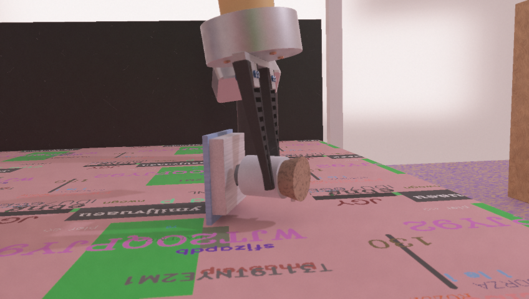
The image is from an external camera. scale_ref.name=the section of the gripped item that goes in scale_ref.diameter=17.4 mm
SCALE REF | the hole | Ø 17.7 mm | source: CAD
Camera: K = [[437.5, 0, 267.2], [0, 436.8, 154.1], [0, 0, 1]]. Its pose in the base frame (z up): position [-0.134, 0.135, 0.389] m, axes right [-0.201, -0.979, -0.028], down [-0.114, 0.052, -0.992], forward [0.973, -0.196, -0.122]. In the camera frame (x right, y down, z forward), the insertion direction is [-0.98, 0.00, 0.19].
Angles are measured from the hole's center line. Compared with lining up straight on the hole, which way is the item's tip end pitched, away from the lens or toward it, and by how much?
Away from the lens, 16.0°
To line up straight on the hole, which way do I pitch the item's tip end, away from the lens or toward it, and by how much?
Toward the lens, 16.0°
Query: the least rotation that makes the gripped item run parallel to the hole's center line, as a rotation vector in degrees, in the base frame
[-1, 0, 16]
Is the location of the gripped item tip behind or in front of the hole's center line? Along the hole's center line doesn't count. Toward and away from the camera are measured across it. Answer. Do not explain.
in front
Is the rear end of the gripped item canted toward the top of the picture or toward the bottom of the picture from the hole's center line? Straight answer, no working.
down
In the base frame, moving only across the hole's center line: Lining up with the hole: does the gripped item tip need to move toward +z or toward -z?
-z
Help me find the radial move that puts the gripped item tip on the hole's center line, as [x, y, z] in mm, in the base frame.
[12.5, -5.2, -3.1]
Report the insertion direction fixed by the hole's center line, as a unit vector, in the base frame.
[0.38, 0.92, 0.00]
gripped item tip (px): (239, 174)
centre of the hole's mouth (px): (237, 175)
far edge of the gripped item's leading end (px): (244, 174)
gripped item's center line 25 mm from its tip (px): (267, 176)
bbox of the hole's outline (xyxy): [234, 164, 240, 185]
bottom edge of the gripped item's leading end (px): (238, 184)
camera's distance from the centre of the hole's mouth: 36.5 cm
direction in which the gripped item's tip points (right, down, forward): [-0.89, -0.04, 0.45]
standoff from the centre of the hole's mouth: 5.2 mm
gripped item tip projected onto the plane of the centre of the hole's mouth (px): (233, 174)
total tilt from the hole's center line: 16.3 degrees
